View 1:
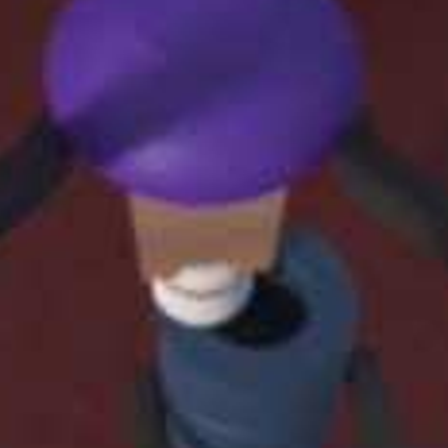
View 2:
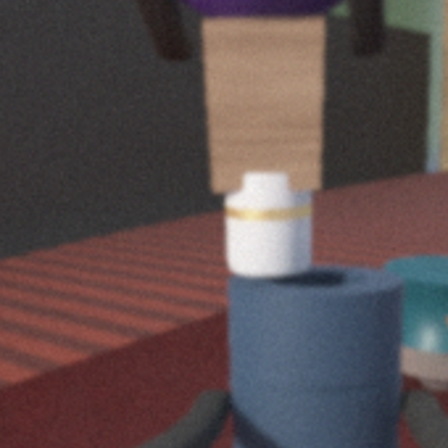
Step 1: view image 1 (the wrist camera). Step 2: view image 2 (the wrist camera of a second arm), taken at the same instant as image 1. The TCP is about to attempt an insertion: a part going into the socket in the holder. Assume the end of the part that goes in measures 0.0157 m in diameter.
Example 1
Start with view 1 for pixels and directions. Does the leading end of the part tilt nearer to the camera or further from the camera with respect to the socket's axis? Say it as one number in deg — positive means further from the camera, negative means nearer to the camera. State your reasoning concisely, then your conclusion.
If it were straight, the part would be seen about 32° from end-on
It's seen about 28° from end-on
Its rear end leans 32 - 28 = 4° nearer to the camera, so its leading end points further from the camera
So: +4
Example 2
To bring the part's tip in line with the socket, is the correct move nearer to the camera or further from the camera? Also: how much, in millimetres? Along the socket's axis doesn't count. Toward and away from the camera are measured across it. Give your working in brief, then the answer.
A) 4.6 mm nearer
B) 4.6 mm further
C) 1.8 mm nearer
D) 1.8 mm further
View 1: leading end at (201, 283), socket at (257, 299)
View 2: leading end at (270, 266), socket at (316, 278)
Let g be the gap along the axis, d the offset away from view 1's camera, and s the offset to the right in view 1
s ≈ -9.1 mm
In view 1 it looks 2.0 mm out along the axis: 0.52 g + 0.85 d + 0.04 s = 2.0
In view 2 it looks 2.2 mm out along the axis: 0.99 g + 0.17 d - 0.03 s = 2.2
Solving: g = 1.6 mm, d = 1.8 mm
So: C
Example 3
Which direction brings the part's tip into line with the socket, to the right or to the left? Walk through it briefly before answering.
Leading end at (201, 283), socket at (257, 299)
Gap along the axis ≈ 1.7 mm
Pushed straight in, it lands at (201, 288)
Its miss has a component of 56.2 px to the left
Scale that way ≈ 6.15 px/mm
Offset = 56.2 / 6.15 = 9.1 mm
So: right
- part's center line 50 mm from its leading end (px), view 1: (202, 97)
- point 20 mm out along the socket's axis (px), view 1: (262, 229)
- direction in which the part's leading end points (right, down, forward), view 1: [0.00, 0.62, 0.79]
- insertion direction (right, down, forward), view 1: [0.00, 0.68, 0.74]
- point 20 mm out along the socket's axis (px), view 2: (316, 170)
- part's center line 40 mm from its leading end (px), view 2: (266, 54)
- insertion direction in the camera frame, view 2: [0.00, 0.96, 0.28]
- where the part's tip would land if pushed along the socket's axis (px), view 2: (270, 275)
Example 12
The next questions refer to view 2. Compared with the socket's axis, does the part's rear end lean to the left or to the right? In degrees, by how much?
left, 1°
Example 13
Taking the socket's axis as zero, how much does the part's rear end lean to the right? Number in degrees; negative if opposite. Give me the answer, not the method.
-1
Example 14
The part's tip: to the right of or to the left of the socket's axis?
left
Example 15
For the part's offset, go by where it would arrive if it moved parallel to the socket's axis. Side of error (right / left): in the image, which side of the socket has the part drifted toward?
Left
